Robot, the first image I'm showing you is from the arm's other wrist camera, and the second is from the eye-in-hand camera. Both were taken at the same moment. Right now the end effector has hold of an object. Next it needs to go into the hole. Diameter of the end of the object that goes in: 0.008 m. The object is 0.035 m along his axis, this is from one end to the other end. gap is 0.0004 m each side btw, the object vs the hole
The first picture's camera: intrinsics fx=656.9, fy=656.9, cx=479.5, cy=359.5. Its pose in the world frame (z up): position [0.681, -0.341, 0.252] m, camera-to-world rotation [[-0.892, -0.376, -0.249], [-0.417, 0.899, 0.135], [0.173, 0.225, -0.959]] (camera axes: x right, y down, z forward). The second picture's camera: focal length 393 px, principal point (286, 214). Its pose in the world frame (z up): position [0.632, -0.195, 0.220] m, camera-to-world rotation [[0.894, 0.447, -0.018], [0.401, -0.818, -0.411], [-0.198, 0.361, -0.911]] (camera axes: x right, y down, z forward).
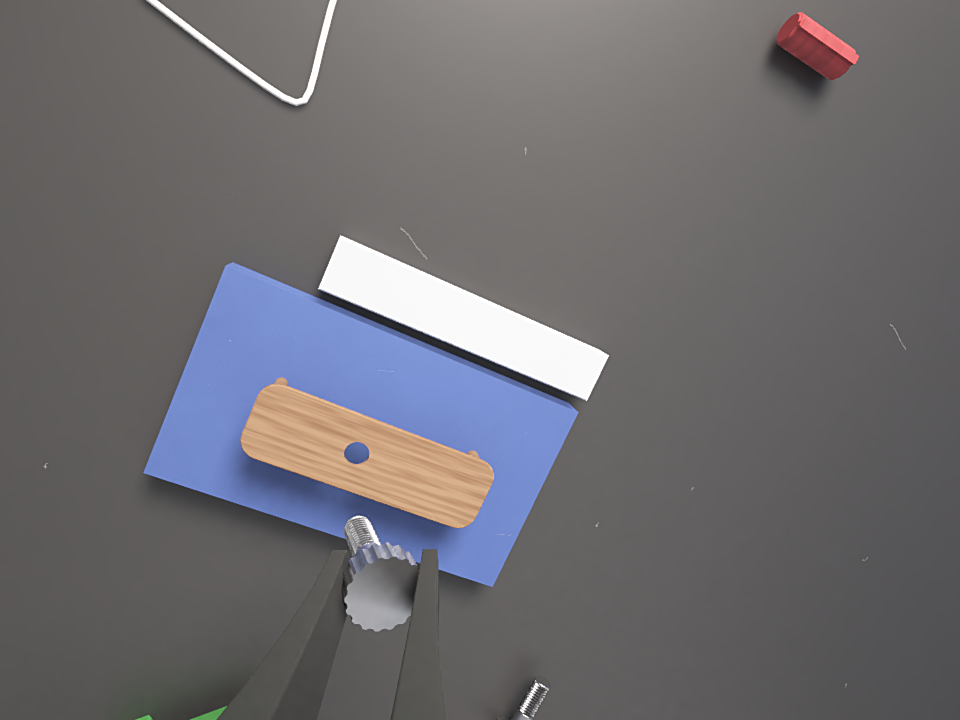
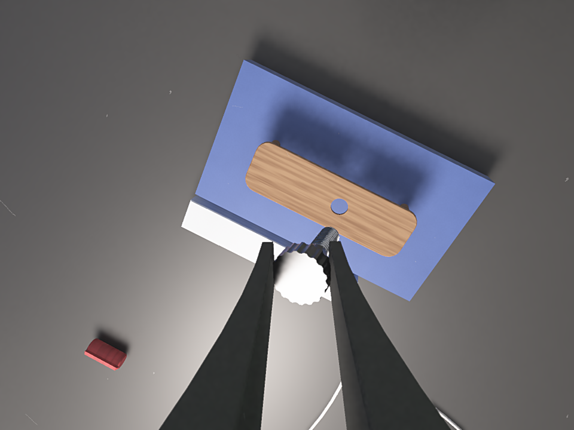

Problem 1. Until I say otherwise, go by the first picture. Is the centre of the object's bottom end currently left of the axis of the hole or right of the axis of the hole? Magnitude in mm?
Right, 1 mm
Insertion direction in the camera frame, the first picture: [-0.17, -0.22, 0.96]
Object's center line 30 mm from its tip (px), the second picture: (303, 271)
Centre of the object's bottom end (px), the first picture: (357, 528)

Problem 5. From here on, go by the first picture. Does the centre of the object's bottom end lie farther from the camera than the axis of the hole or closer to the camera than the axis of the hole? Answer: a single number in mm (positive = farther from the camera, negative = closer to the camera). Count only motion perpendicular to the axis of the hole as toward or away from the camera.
+5

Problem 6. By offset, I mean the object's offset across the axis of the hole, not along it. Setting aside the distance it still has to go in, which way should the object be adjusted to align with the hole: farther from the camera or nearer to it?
Nearer
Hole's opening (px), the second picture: (339, 206)
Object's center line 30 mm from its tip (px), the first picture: (380, 583)
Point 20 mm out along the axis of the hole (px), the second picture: (335, 221)
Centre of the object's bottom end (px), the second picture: (329, 235)
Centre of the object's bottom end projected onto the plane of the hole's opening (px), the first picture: (358, 466)

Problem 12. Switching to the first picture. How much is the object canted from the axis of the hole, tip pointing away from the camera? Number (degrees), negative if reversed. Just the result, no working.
+1
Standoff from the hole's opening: 46 mm
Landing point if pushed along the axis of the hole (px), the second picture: (339, 197)
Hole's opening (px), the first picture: (356, 453)

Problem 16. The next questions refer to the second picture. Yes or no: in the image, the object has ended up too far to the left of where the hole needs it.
Yes

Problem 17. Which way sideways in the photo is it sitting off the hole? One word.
left
